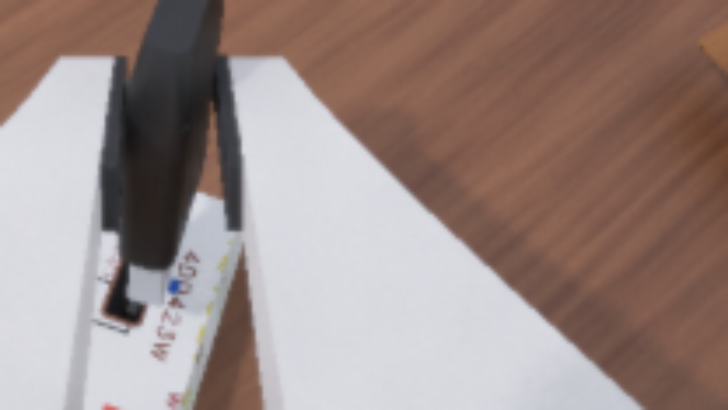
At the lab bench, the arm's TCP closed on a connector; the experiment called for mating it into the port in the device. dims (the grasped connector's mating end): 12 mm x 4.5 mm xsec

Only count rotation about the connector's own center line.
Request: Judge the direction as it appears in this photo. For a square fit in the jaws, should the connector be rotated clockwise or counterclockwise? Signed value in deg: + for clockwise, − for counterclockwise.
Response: -15.2
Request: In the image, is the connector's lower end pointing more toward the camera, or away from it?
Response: away
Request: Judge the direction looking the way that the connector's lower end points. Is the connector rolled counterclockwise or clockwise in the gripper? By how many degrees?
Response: clockwise, 15.2°
